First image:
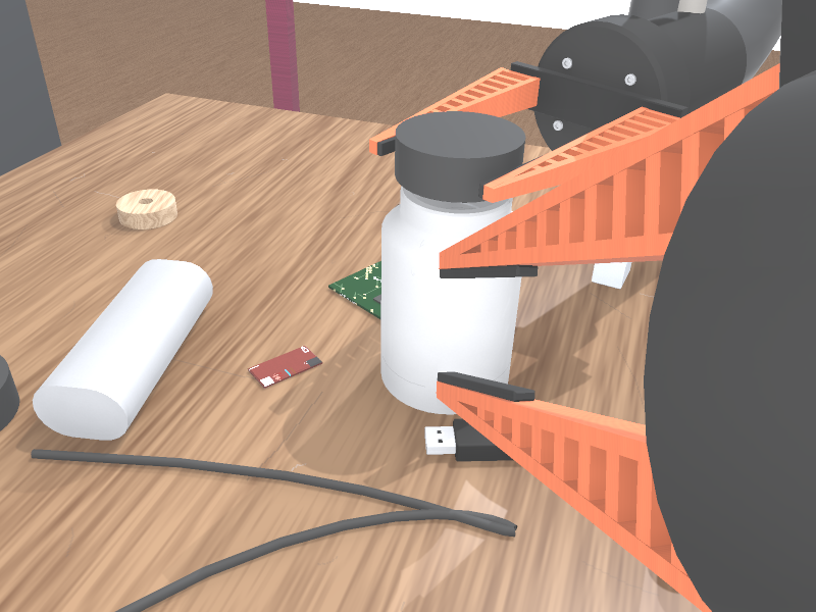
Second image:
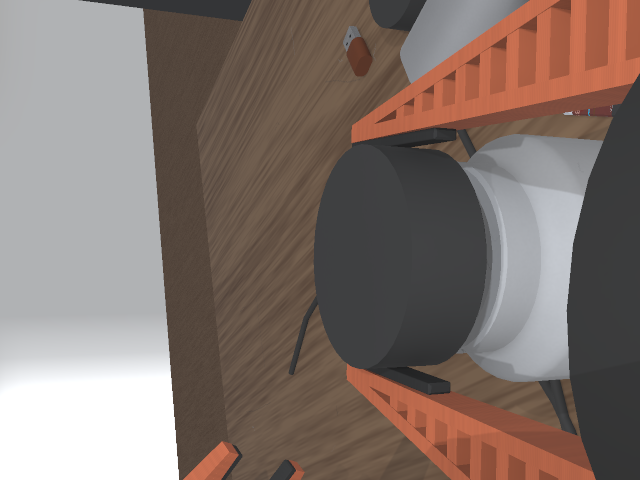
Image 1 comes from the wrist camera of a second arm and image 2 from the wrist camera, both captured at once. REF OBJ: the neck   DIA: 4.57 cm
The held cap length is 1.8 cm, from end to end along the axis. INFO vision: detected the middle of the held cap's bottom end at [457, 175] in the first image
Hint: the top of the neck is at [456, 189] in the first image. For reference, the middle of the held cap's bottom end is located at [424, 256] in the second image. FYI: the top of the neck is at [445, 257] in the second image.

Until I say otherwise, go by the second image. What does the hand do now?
It's lined up and straight, so guide it straight on.
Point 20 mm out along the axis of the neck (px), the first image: [459, 142]
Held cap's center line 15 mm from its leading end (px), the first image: [459, 139]
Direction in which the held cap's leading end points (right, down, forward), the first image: [-0.02, 0.83, 0.56]
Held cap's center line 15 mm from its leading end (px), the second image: [367, 256]
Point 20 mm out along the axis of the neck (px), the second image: [370, 256]
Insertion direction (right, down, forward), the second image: [0.92, 0.01, 0.39]
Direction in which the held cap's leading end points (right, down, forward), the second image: [0.92, 0.02, 0.39]
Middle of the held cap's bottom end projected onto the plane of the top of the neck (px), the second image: [445, 257]
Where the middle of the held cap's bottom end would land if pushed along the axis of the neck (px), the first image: [456, 189]
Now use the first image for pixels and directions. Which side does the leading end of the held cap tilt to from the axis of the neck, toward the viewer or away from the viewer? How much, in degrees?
0°
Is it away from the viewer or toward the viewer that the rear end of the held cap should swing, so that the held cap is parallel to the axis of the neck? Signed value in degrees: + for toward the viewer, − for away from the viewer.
0
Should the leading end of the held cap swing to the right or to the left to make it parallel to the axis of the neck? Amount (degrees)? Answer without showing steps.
0°
